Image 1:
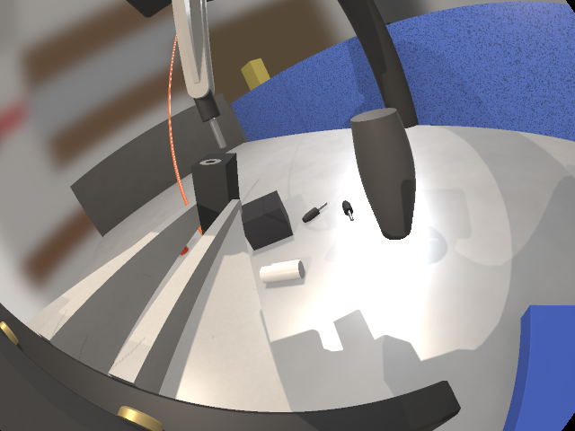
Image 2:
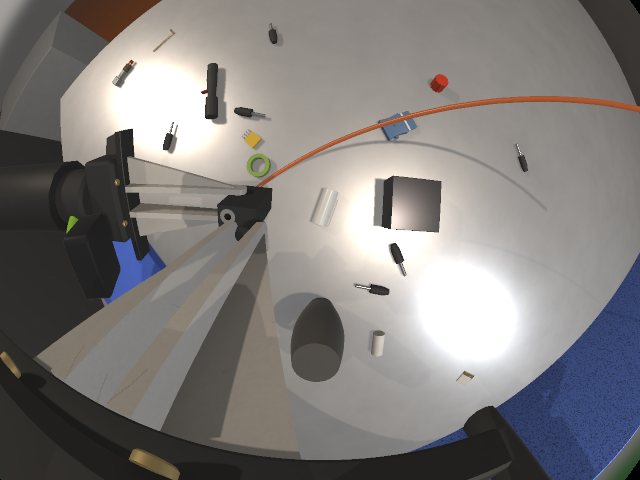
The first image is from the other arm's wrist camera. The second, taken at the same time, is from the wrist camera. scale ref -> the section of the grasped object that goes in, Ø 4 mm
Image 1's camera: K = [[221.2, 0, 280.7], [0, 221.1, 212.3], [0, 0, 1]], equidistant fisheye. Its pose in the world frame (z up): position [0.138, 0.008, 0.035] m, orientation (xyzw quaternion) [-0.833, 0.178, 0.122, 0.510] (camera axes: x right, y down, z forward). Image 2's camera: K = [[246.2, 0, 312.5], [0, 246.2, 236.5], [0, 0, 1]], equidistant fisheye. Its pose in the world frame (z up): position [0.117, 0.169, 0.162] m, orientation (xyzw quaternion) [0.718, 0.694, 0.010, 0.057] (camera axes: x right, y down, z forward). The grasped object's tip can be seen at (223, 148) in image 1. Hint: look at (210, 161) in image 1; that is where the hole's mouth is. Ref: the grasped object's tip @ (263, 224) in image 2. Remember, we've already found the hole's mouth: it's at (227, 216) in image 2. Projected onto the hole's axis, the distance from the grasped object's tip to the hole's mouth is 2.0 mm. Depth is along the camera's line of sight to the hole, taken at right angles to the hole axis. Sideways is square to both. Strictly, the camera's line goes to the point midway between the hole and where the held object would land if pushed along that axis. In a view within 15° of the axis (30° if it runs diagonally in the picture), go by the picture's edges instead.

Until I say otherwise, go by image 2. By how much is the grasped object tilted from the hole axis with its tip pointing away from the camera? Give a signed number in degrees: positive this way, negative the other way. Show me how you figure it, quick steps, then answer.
Tip at (263, 224)
30 mm back along its center line: (248, 231)
If it were straight, that would be at (247, 251)
The difference has a component of 14.5 px towards the camera
At about 1.73 px/mm, that's 14.5 / 1.73 = 8.4 mm
Its rear end leans asin(8.4 / 30) = 16° that way, so its tip points away from the camera
=> 16
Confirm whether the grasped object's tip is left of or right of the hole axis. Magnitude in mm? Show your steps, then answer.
Tip at (263, 224), hole at (227, 216)
Gap along the axis ≈ 2.0 mm
Pushed straight in, it lands at (263, 222)
Its miss has a component of 32.4 px right
Scale that way ≈ 1.66 px/mm
Offset = 32.4 / 1.66 = 19.5 mm
=> right, 19.5 mm
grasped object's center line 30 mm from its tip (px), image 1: (204, 99)
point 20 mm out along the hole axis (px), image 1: (206, 118)
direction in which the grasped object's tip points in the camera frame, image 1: [0.33, 0.85, 0.41]
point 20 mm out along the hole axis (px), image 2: (213, 231)
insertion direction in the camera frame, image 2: [0.08, -0.47, 0.88]
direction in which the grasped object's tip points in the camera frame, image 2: [0.02, -0.17, 0.99]
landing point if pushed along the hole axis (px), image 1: (224, 151)
